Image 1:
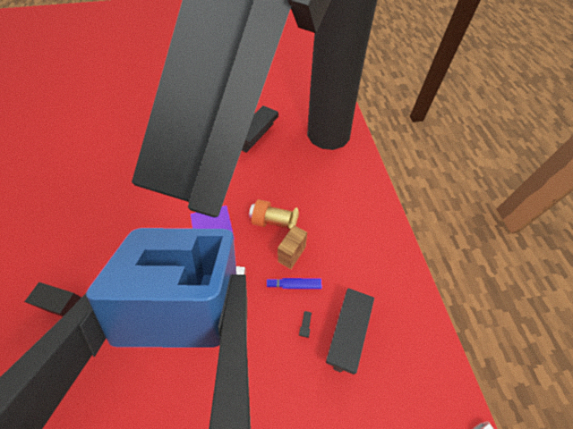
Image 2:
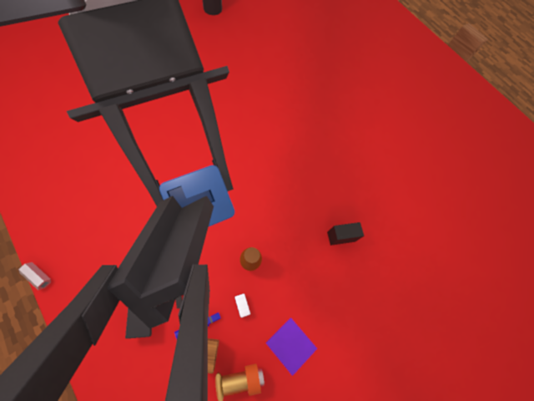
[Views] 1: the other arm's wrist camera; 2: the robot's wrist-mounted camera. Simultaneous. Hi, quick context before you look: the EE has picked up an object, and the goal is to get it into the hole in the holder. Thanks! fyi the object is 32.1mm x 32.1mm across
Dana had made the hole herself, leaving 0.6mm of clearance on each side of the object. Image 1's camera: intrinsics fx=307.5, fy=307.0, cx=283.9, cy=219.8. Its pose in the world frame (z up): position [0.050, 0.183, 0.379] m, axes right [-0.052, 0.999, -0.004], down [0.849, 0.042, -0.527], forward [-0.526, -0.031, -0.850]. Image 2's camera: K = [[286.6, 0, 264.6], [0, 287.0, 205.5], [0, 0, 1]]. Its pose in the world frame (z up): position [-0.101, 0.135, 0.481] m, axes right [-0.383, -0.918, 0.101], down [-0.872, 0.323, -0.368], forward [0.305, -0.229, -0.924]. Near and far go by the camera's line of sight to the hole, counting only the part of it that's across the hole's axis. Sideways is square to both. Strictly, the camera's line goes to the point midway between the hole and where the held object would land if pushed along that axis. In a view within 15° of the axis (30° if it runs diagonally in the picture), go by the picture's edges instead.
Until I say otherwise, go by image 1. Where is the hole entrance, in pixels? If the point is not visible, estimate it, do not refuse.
[178, 257]
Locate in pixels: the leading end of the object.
[176, 196]
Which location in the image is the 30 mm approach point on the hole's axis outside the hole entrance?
[165, 196]
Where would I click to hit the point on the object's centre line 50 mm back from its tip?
[217, 67]
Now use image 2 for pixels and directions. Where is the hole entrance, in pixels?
[193, 202]
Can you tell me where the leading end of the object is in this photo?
[191, 209]
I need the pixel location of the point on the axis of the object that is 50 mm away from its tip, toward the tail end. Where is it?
[174, 251]
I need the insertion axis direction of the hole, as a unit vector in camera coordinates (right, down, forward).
[-0.26, -0.05, 0.97]
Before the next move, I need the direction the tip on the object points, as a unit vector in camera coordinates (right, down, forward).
[-0.03, -0.47, 0.88]
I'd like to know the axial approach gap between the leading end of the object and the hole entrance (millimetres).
28.7 mm
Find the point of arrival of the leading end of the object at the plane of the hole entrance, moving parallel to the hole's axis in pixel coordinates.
[191, 207]
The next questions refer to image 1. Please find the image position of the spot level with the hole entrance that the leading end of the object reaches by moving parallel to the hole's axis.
[187, 253]
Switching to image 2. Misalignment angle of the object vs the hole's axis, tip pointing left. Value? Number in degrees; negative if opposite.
-12
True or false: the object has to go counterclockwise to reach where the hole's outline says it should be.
False.
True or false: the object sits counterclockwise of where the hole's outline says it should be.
True.
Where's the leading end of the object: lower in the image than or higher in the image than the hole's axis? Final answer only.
Lower
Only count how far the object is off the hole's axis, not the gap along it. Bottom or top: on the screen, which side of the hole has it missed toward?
bottom
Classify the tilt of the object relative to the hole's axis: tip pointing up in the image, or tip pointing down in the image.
Up
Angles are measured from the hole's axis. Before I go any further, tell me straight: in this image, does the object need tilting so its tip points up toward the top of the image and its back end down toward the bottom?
No
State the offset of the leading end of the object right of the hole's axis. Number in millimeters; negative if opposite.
-2.1
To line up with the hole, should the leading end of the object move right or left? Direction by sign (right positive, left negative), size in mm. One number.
2.1
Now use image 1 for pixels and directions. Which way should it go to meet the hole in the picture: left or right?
Left
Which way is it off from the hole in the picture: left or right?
Right
